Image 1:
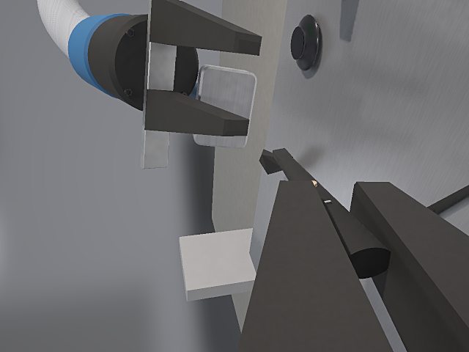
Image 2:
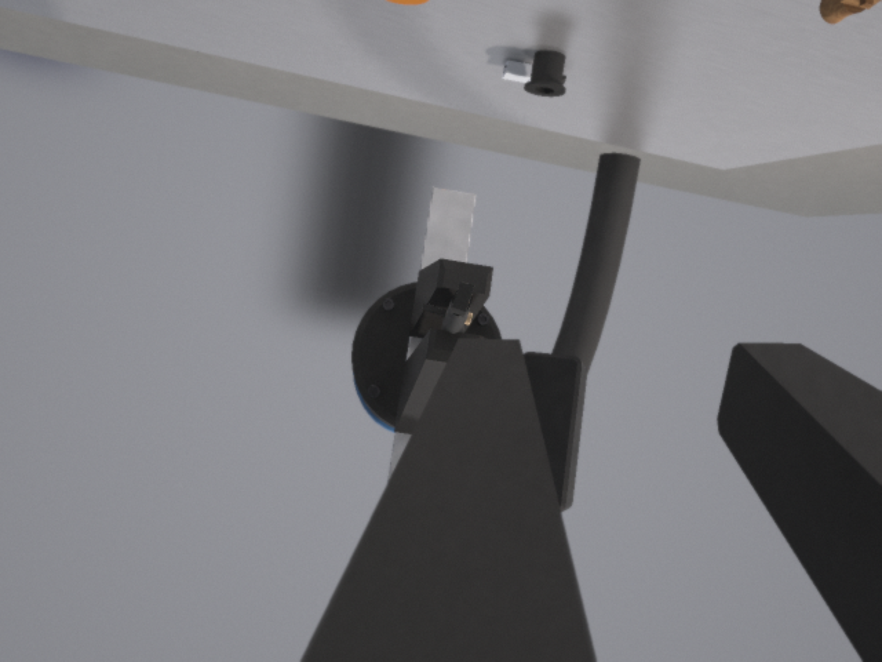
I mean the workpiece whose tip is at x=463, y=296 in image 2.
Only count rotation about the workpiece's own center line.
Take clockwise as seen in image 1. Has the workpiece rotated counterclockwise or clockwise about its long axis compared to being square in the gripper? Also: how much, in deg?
Counterclockwise, 10°
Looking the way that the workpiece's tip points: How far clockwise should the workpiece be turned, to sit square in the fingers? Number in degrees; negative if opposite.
+10
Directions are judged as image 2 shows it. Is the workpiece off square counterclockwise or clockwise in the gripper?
Clockwise
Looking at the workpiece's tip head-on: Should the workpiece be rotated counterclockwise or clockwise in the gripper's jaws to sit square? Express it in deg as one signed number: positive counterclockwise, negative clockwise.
+10
